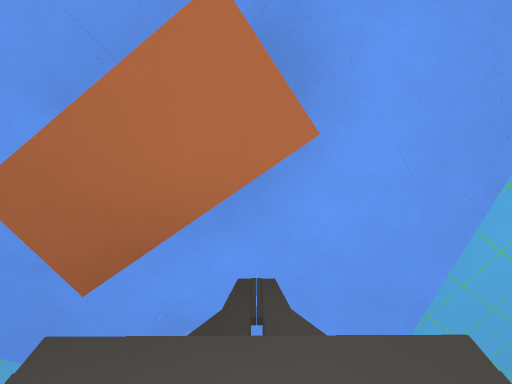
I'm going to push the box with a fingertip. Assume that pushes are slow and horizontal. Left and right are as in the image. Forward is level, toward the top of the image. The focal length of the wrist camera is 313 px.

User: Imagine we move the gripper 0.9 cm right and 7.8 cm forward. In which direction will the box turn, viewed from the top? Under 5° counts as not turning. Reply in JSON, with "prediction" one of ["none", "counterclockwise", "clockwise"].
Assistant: {"prediction": "counterclockwise"}
